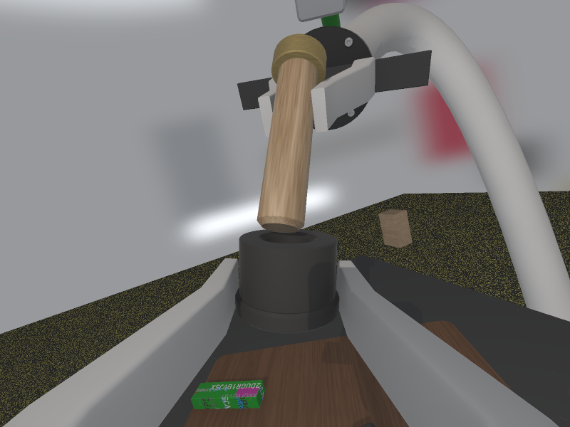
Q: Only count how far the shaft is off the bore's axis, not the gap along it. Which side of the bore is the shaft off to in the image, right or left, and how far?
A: Left, 3 mm
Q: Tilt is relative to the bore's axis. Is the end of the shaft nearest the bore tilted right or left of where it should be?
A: left
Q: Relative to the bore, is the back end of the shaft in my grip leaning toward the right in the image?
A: Yes
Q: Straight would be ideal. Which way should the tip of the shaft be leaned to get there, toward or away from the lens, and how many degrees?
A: Away from the lens, 24°
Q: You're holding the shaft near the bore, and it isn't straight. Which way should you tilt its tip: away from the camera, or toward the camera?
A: away
